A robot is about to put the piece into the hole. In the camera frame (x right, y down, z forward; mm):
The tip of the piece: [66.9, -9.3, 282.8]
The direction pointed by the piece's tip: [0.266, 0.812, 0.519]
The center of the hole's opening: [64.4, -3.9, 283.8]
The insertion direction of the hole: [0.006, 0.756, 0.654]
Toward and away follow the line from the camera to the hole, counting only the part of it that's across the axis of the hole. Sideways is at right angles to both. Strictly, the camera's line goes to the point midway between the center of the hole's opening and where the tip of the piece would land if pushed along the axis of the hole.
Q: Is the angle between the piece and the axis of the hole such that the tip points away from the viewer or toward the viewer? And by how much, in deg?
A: 4° toward
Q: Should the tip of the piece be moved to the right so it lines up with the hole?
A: No
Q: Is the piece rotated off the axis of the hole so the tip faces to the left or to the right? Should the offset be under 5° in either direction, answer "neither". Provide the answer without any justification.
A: Right
